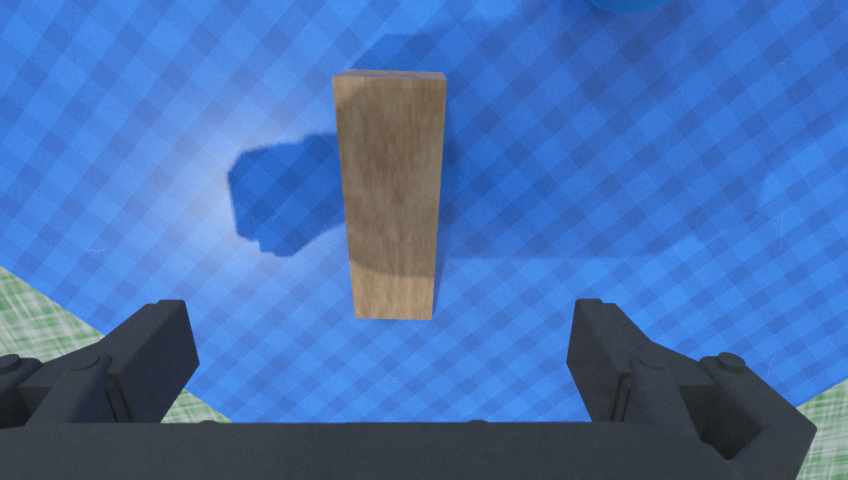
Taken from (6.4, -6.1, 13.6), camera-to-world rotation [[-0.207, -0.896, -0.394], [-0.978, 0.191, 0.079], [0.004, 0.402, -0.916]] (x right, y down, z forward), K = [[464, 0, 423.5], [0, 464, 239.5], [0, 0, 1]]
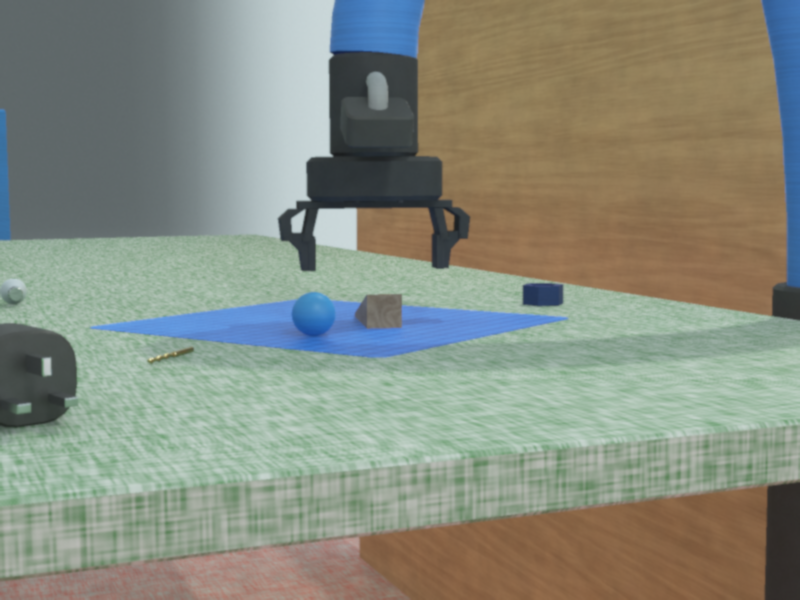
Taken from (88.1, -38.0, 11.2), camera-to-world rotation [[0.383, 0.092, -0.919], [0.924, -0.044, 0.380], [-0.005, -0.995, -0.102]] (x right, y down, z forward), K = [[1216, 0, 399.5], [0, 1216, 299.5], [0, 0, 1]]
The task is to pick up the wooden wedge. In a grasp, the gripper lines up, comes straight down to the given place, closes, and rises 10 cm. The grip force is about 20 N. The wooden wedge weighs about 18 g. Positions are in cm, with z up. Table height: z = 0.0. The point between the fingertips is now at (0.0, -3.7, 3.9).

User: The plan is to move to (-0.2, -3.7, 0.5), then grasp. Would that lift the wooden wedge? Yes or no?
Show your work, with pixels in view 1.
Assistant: Open fingertips: (246, 275) and (540, 275)
Their height above the table: 0.5 cm
Way in: clear.
The fingers overlap it by 0.6 cm from their tips.
Width at the pads: 2.6 cm
Once gripped, the pads press on it head-on.
Weight: about 18 g
Center of mass: (393, 181), 3.2 cm horizontally from the middle of where it's gripped
The pads can hold that.
Answer: Yes

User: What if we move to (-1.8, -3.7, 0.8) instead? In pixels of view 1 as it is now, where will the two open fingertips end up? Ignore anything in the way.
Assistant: (259, 323) and (546, 322)

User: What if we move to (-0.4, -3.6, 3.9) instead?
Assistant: (198, 345) and (569, 344)
